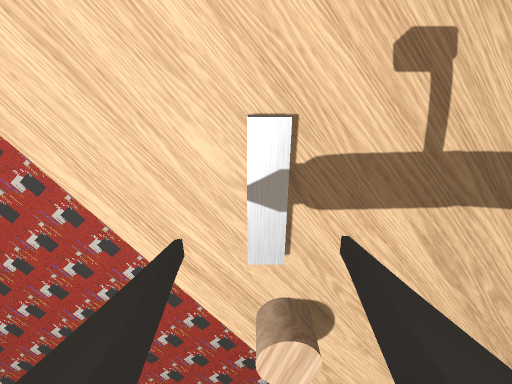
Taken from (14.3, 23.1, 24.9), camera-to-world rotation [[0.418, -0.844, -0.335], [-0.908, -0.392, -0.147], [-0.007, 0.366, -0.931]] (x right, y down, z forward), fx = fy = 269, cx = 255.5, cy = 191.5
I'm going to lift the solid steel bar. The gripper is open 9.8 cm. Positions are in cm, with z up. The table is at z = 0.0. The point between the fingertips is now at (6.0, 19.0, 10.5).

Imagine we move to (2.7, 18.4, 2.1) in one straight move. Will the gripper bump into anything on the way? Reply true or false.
false

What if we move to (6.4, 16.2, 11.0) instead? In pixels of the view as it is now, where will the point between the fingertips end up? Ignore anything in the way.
(306, 261)

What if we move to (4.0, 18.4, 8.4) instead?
(257, 254)

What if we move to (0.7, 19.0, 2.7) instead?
(237, 244)

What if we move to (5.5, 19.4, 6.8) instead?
(253, 221)

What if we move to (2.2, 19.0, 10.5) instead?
(237, 289)

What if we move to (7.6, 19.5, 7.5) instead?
(265, 202)

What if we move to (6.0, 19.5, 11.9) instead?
(255, 256)
